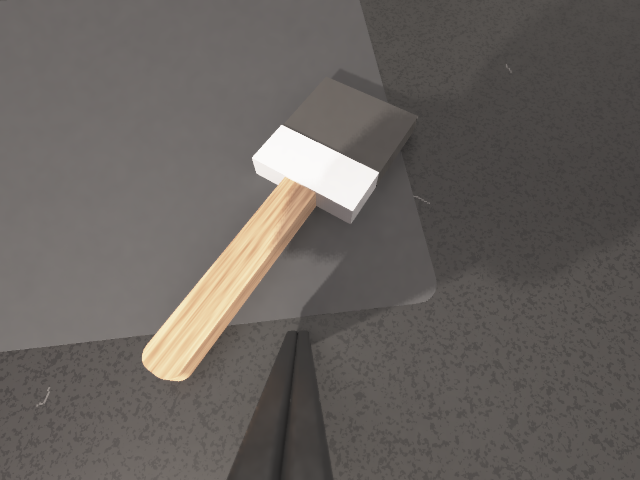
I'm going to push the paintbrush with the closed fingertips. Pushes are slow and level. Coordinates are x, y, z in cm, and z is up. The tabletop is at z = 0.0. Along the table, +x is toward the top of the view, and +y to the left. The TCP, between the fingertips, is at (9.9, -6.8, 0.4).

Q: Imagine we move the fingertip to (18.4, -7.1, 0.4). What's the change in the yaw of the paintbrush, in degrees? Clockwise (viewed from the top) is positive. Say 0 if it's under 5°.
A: 0

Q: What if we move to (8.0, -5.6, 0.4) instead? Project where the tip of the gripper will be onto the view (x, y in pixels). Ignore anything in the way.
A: (267, 387)

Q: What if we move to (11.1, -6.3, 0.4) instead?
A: (289, 310)

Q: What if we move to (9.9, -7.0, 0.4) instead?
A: (302, 339)

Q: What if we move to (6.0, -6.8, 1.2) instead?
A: (293, 450)

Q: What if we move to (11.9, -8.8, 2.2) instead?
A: (348, 278)

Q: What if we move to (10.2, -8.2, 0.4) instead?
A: (332, 331)
